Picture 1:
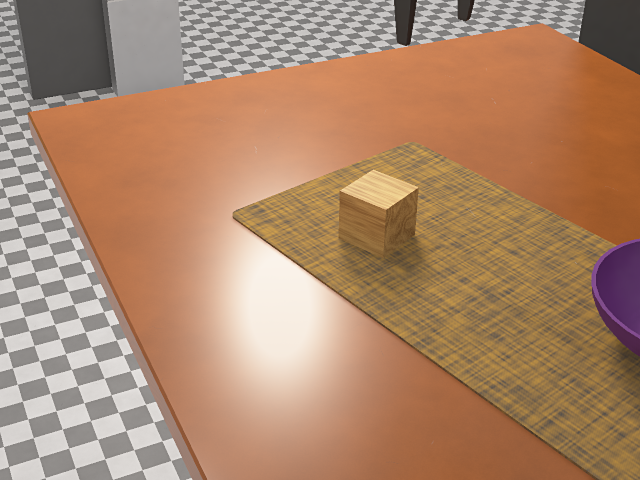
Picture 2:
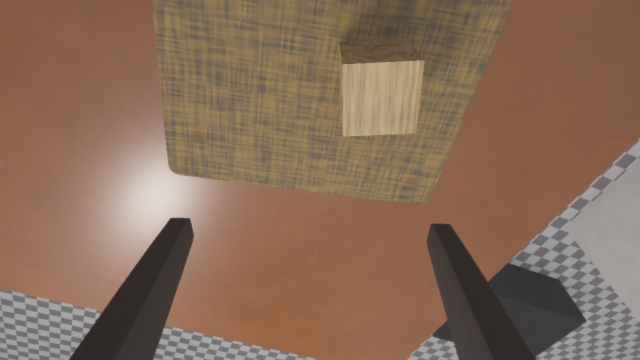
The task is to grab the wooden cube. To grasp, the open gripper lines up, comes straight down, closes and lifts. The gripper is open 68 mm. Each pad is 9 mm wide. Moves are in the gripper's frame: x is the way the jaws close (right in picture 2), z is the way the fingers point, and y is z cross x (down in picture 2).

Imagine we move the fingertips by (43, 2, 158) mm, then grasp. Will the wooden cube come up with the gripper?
Yes.

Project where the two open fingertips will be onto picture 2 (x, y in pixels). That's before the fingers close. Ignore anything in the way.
(329, 62) and (434, 65)

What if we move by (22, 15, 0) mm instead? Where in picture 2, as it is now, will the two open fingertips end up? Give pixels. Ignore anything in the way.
(272, 264) and (488, 268)

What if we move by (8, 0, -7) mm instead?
(214, 244) and (462, 249)

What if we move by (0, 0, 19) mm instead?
(208, 187) and (414, 192)

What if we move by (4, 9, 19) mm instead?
(225, 210) and (422, 214)

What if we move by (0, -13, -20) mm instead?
(156, 245) and (462, 252)

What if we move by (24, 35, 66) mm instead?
(291, 188) and (429, 192)

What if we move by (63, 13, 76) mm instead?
(374, 141) and (514, 145)
